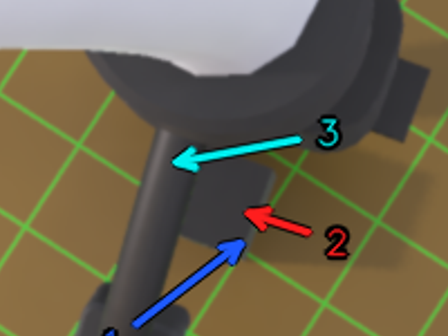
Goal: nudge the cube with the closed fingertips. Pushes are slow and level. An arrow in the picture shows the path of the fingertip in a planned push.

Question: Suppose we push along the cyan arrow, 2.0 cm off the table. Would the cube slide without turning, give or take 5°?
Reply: No

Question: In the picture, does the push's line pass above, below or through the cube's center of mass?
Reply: Above it

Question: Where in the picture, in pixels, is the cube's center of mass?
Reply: [215, 200]

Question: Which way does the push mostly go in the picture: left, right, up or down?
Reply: left
